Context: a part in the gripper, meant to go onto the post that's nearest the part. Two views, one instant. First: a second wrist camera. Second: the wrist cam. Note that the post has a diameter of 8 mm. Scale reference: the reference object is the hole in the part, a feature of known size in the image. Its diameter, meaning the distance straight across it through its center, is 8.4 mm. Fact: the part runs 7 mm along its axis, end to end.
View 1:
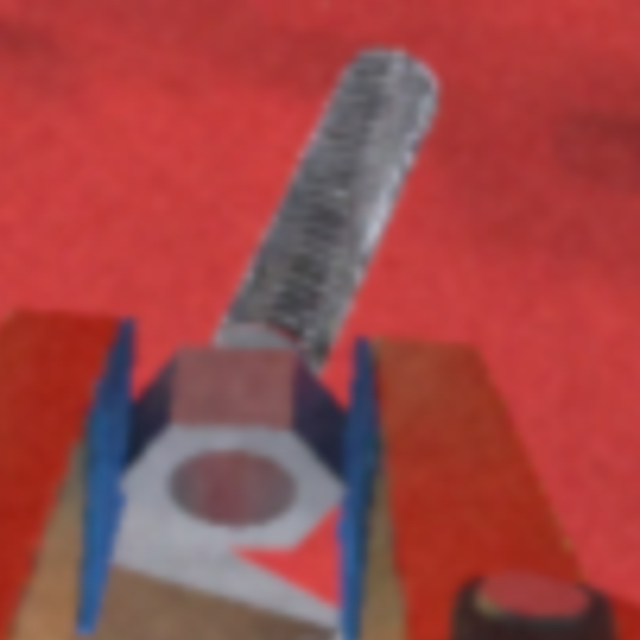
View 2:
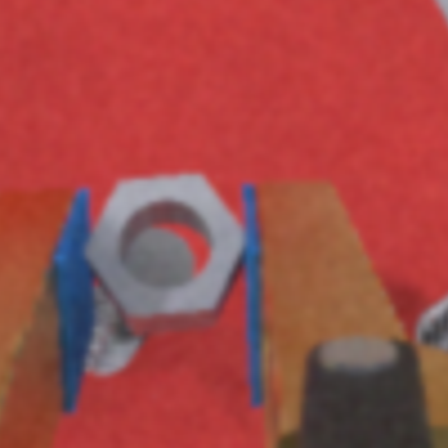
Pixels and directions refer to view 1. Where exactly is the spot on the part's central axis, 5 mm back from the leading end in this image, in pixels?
(234, 467)

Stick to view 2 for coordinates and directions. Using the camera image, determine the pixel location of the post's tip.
(158, 264)

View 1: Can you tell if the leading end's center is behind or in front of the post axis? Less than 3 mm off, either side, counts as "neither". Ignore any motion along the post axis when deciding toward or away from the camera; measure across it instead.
neither

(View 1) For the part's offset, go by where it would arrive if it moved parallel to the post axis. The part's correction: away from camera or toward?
Away from the camera.

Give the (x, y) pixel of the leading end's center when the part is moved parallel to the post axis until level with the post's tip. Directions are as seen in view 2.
(157, 282)

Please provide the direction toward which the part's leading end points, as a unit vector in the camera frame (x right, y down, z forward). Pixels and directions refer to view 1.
[0.02, -0.74, 0.67]

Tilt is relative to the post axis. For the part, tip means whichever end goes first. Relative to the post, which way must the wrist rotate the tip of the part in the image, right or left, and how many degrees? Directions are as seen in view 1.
Right, 15 degrees

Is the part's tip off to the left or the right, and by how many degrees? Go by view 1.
The left, 15°

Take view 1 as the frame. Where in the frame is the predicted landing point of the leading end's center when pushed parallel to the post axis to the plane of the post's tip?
(266, 349)

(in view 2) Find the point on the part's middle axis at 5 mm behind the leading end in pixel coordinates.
(166, 250)

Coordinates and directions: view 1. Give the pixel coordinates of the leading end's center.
(240, 406)

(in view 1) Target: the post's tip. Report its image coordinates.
(263, 366)

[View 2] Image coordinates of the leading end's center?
(169, 266)

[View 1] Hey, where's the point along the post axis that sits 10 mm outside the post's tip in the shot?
(212, 476)

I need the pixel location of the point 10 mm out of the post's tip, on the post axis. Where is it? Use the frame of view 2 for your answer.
(181, 232)

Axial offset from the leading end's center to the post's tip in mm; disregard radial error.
5.3 mm

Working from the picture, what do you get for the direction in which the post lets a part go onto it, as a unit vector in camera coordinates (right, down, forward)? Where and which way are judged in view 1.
[0.29, -0.69, 0.67]
